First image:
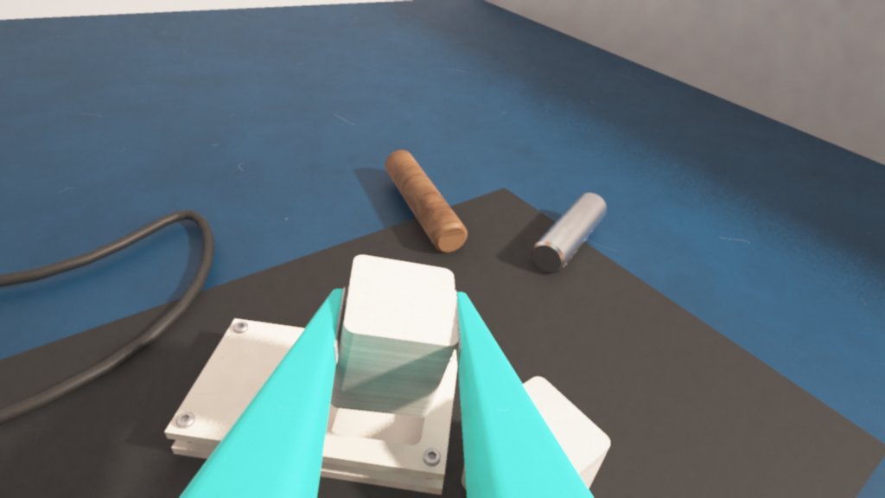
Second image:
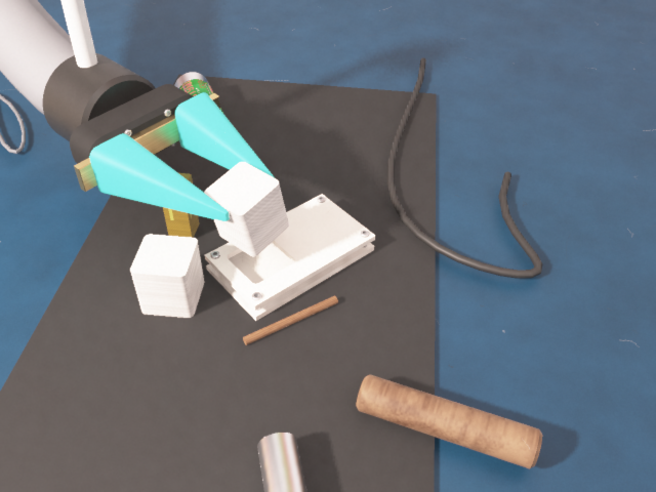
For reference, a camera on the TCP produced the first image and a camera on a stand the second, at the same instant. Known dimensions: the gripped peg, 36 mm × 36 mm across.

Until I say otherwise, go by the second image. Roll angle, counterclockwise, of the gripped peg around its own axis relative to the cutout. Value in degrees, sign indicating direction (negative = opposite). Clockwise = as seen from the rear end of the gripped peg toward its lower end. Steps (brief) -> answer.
Across its lower end, its midline runs from [235, 246] to [272, 213]
Matched to the cutout, that would run from [233, 244] to [275, 215]
So it's rolled about 9° counterclockwise
Final answer: 9
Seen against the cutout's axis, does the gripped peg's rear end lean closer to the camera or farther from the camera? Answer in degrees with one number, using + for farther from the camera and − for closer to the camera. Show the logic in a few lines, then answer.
If it were straight, the gripped peg would be seen about 48° from end-on
It's seen about 43° from end-on
Its rear end leans 48 - 43 = 5° closer to the camera, so its lower end points farther from the camera
Final answer: -5
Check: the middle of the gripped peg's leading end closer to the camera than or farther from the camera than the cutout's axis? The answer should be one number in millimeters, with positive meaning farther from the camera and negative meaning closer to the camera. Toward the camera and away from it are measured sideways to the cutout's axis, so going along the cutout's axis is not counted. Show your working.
The second image: lower end at [254, 229], cutout at [260, 258]
The first image: lower end at [382, 371], cutout at [383, 400]
Let g be the gap along the axis, d the offset away from the second image's camera, and s the offset to the right in the second image
s ≈ -2.8 mm
In the second image it looks 20.1 mm out along the axis: 0.71 g + 0.71 d = 20.1
In the first image it looks 10.8 mm out along the axis: 0.59 g - 0.59 d + 0.56 s = 10.8
Solving: g = 24.6 mm, d = 3.7 mm
Final answer: 3.7
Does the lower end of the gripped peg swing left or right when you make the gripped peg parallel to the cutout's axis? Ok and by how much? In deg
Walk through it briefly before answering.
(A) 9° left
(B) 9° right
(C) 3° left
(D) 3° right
Lower end at [254, 229]
30 mm back along its center line: [244, 198]
If it were straight, that would be at [251, 195]
The difference has a component of 7.0 px left
At about 1.56 px/mm, that's 7.0 / 1.56 = 4.5 mm
Its rear end leans asin(4.5 / 30) = 9° that way, so its lower end points right
Final answer: A
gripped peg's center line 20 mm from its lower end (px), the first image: [392, 336]
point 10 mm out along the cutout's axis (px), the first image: [383, 385]
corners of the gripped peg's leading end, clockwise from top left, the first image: [340, 328], [428, 340], [429, 418], [328, 407]
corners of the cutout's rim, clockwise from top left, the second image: [224, 255], [266, 233], [297, 261], [254, 285]
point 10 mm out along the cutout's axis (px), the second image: [260, 248]
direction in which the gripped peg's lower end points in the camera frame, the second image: [0.12, 0.64, 0.76]
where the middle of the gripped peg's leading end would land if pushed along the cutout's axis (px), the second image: [256, 255]
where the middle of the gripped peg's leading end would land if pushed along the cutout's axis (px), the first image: [382, 410]
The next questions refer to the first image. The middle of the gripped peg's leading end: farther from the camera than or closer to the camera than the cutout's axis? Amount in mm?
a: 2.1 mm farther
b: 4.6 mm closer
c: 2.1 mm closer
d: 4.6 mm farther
b
